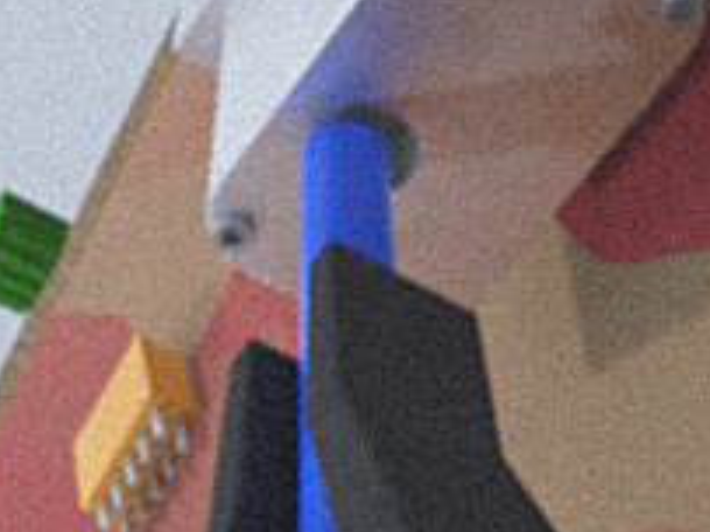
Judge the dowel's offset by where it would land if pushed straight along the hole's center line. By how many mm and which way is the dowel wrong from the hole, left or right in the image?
2.6 mm left
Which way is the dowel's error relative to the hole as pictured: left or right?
Left
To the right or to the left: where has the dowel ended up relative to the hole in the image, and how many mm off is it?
To the left, 2.6 mm
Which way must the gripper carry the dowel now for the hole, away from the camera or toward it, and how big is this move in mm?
Away from the camera, 1.7 mm.
